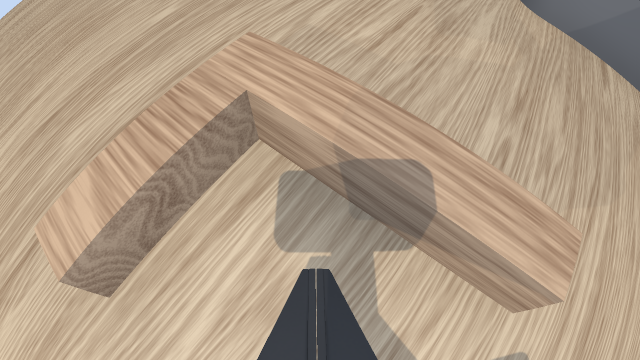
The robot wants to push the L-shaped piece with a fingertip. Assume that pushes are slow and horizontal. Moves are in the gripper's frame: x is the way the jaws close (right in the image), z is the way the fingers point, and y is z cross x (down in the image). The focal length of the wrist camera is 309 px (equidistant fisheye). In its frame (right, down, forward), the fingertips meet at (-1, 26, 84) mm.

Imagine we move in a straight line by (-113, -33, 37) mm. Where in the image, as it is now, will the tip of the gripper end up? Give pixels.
(65, 142)

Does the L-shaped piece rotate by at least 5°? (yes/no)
yes

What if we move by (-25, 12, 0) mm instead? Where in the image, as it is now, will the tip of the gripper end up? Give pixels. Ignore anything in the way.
(233, 303)

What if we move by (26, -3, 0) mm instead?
(408, 262)
